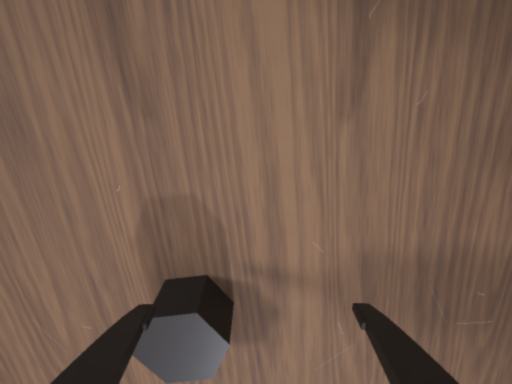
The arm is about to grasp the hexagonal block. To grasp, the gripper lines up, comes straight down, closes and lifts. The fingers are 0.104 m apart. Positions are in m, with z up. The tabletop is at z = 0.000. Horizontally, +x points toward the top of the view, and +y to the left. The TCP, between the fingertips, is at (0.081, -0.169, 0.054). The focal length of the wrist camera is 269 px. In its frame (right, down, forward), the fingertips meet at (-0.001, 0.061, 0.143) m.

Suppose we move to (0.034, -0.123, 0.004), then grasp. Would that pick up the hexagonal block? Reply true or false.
true
